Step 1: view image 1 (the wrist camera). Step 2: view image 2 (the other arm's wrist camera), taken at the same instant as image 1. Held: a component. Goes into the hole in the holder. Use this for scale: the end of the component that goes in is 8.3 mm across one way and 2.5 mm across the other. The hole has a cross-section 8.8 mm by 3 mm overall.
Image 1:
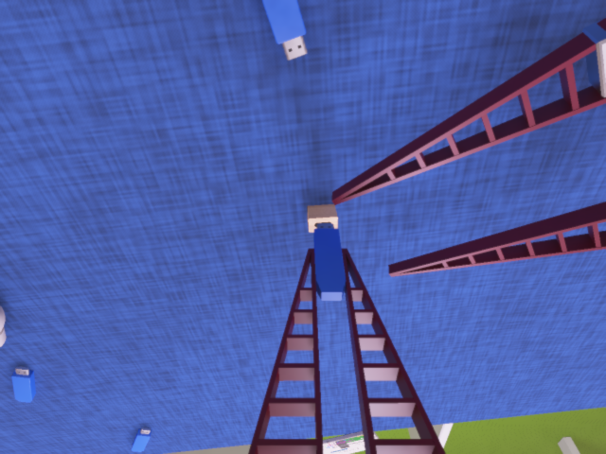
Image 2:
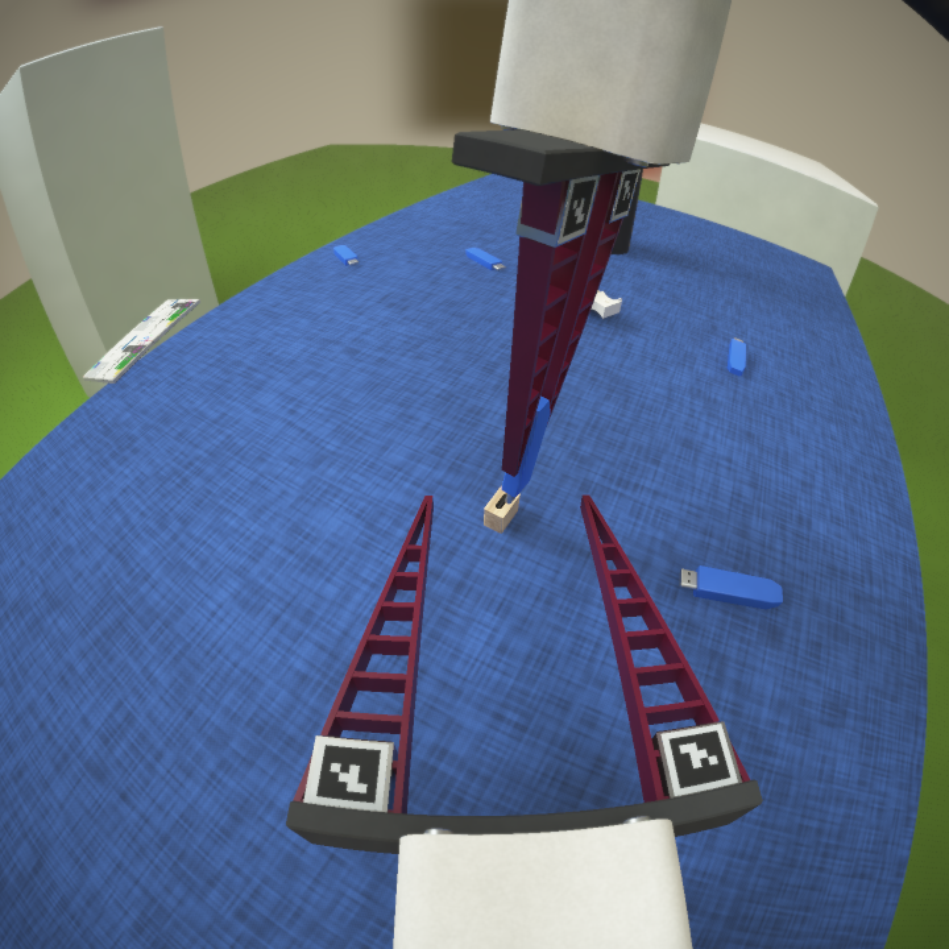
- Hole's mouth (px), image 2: (502, 501)
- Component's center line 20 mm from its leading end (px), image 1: (327, 251)

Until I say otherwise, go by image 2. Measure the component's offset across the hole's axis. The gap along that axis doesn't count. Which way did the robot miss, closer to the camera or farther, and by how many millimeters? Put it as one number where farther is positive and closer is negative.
-2 mm

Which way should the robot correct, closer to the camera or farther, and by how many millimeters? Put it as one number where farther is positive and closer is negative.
+2 mm
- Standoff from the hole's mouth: 6 mm

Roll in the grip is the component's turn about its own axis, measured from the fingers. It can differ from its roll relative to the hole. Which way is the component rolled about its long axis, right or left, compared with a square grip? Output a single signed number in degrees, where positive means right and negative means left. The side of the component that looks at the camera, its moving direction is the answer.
0
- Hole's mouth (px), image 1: (323, 224)
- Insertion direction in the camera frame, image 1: [-0.06, -0.63, 0.77]
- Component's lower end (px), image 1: (325, 225)
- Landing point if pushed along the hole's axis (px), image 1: (323, 218)

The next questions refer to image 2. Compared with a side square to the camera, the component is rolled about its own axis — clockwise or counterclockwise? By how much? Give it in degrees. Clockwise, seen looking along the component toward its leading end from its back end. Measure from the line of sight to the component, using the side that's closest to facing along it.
19 degrees clockwise
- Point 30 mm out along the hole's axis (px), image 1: (330, 267)
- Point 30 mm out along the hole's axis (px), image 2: (507, 447)
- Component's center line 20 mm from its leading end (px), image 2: (522, 461)

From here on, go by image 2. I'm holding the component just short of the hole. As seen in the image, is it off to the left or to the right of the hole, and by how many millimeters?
To the right, 4 mm

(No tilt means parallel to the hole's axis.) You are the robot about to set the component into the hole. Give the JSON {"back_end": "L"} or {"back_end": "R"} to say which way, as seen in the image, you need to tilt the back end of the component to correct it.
{"back_end": "L"}

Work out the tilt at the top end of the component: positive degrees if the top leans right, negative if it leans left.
+6°
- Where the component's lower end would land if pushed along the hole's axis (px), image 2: (511, 506)
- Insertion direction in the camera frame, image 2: [-0.02, 0.68, 0.73]
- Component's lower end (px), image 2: (512, 497)
